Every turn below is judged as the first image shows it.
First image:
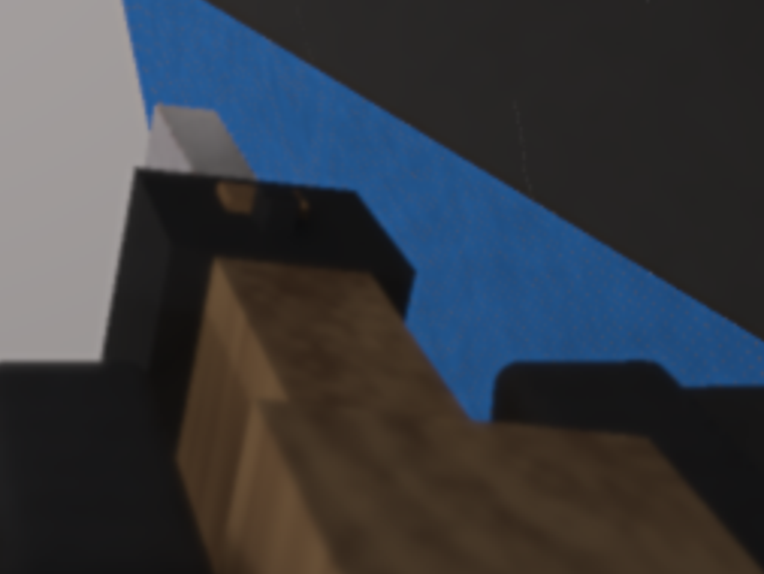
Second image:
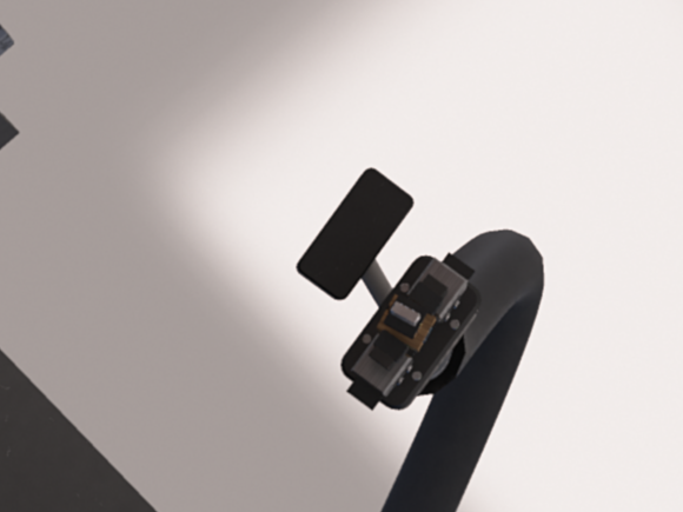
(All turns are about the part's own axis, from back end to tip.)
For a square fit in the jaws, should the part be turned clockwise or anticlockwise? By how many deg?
7° anticlockwise
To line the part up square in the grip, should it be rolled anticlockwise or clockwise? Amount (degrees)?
7° anticlockwise
